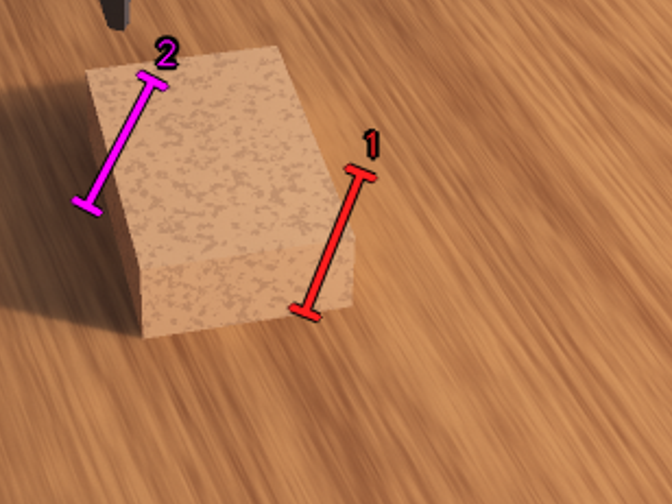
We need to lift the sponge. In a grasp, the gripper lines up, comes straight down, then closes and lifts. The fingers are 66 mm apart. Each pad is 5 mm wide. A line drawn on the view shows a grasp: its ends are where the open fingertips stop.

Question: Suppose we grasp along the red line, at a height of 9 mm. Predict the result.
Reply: It slips out as the fingers close.
